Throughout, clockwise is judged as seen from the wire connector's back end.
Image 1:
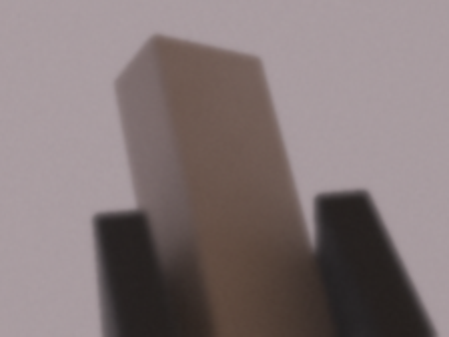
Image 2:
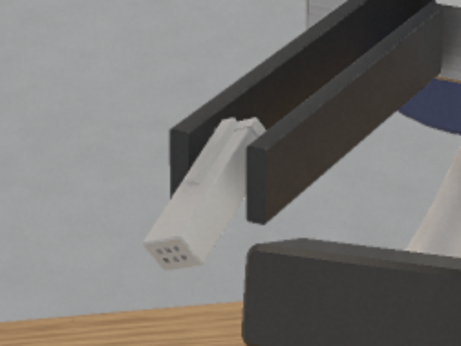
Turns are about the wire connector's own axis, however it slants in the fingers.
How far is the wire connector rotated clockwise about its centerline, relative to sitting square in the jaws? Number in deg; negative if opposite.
+28
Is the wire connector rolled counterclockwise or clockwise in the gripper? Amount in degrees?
28° clockwise
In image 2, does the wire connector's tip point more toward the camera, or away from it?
Toward
